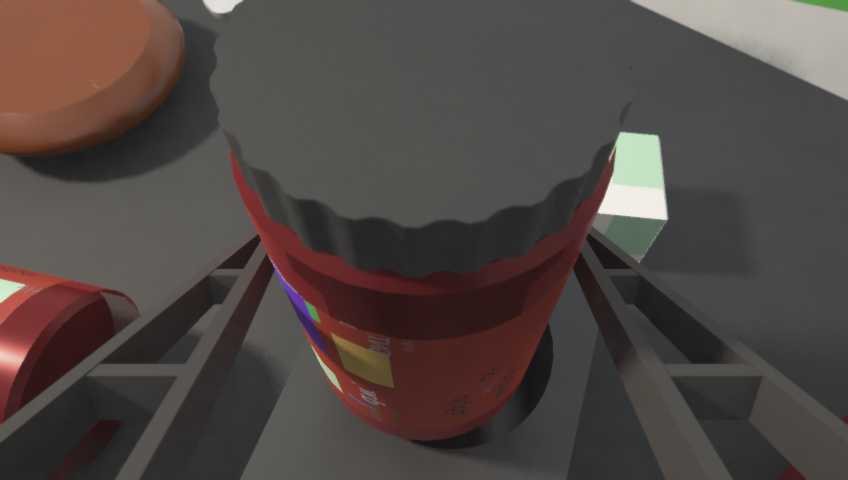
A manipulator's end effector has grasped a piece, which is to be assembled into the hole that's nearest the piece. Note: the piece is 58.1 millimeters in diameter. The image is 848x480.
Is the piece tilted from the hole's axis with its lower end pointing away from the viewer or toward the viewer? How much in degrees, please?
0°
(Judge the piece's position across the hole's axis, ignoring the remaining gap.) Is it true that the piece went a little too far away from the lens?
No
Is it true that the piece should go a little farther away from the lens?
Yes
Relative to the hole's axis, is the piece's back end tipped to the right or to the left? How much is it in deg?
0°
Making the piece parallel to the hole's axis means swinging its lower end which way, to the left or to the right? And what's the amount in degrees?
0°
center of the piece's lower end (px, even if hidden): (424, 335)
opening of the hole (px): (449, 341)
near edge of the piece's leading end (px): (419, 433)
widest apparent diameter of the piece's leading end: 193 px
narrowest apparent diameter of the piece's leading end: 181 px
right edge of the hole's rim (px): (553, 347)
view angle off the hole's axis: 21°
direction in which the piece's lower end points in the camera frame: [0.00, 0.51, 0.86]
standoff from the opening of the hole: 5.7 mm
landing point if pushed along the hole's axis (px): (424, 342)
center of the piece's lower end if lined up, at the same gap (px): (450, 334)
